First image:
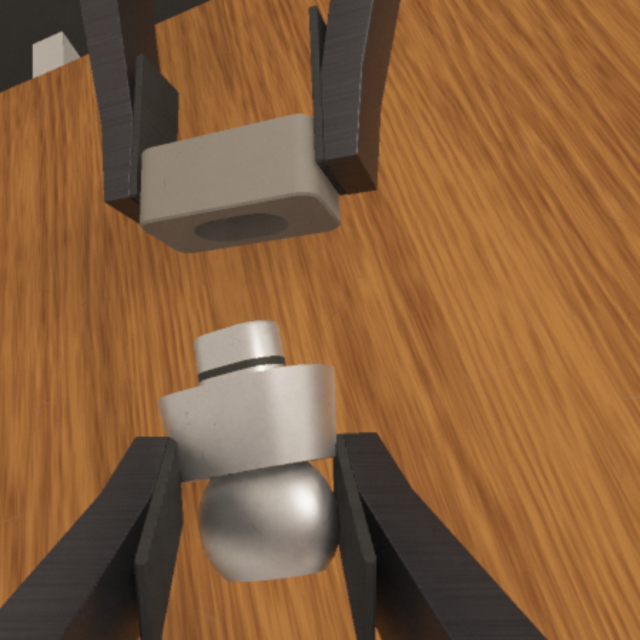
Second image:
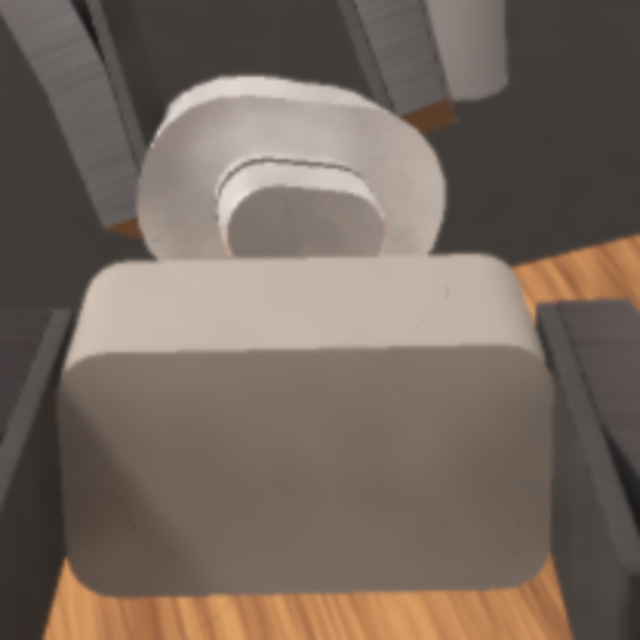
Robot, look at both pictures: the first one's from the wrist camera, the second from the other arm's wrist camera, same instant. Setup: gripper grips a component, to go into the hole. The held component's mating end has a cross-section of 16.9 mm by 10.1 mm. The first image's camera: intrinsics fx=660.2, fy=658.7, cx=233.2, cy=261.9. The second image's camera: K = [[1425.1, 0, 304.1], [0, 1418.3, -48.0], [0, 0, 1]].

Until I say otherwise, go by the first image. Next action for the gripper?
Tilt the component's back end 8° left, pivoting on its tip. Turn it 10° clockwise, as seen from its back end. Move the component 1.5 mm right and 2.9 mm away from the camera. Then push it straight in.

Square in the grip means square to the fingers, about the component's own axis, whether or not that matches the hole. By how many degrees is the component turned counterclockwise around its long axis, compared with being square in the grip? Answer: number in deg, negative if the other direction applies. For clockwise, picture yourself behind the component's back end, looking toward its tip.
30
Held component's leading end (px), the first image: (235, 332)
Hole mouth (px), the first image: (241, 228)
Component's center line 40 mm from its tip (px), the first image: (273, 567)
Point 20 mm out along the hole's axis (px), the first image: (243, 327)
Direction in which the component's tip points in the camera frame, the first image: [-0.16, -0.93, 0.32]
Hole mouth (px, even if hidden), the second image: (306, 372)
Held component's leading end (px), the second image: (306, 233)
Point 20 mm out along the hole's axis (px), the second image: (304, 271)
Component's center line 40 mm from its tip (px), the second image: (261, 120)
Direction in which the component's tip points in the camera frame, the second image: [0.14, 0.17, -0.98]
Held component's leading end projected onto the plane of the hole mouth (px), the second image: (308, 337)
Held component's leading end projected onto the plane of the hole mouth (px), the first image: (233, 223)

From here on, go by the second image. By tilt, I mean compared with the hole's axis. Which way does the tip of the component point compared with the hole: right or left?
Right

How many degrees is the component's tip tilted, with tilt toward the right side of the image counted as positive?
8°
